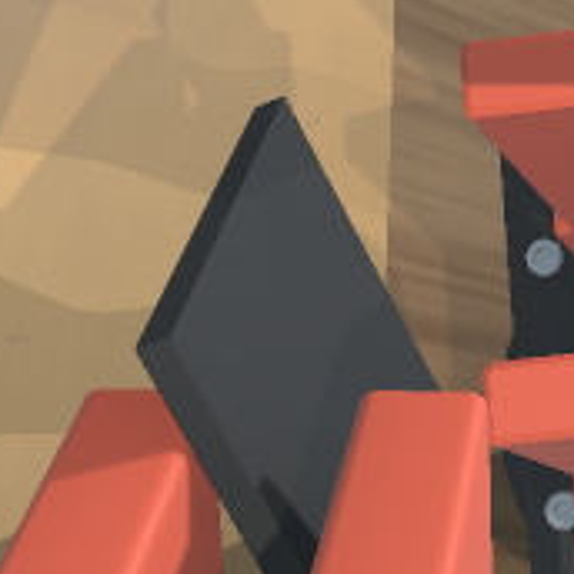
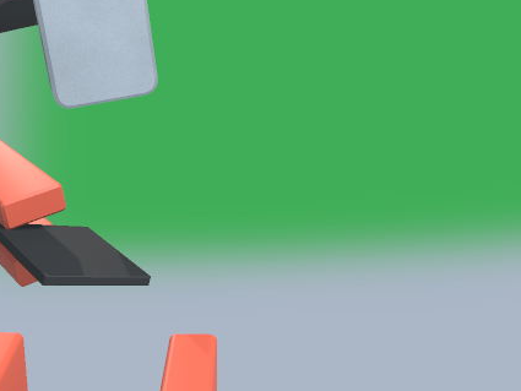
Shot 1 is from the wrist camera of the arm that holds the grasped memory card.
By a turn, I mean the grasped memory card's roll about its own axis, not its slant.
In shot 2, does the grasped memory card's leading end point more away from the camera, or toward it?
Toward
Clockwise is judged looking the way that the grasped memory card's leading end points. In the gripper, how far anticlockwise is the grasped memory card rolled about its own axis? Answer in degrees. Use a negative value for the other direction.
24
